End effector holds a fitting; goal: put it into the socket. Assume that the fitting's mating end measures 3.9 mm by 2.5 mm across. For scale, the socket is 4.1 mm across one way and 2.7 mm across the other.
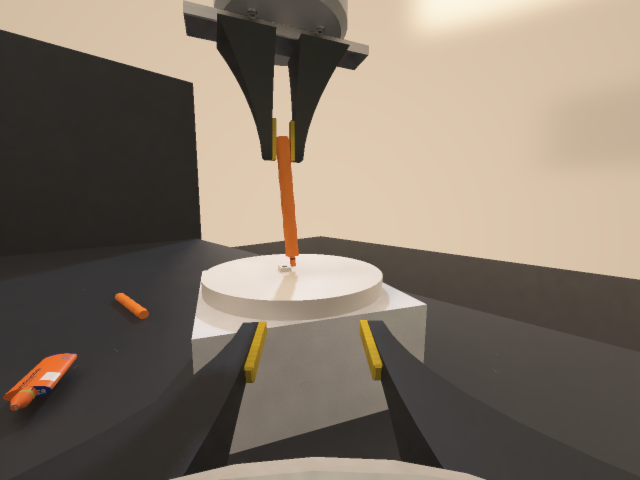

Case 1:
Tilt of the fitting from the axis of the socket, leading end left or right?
right

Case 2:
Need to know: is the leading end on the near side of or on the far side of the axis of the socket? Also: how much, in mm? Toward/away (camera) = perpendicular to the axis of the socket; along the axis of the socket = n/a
Unclear from this view: probably between 9 mm to the near side and 1 mm to the far side. I'd look again from closer, or from another side.

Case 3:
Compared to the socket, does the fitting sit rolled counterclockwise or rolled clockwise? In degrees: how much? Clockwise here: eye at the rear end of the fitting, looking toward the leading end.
Hard to tell from this view: somewhere between 23.0 deg clockwise and 44.0 deg counterclockwise. A closer look or another angle would help.

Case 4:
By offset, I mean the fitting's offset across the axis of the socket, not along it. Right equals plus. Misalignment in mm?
5 mm

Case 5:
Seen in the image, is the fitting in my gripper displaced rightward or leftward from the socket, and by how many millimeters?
Rightward, 5 mm

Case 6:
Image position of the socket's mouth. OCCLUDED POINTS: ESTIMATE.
(284, 266)

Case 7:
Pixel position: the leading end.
(293, 266)

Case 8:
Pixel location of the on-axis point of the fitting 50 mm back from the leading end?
(285, 175)

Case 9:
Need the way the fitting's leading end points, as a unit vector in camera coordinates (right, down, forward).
[0.08, 0.99, 0.10]

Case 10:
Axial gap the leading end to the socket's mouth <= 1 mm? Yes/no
yes

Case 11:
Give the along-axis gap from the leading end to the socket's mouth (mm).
0 mm

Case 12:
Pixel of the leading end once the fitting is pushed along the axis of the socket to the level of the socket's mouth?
(293, 266)

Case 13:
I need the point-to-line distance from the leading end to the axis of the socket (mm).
5 mm
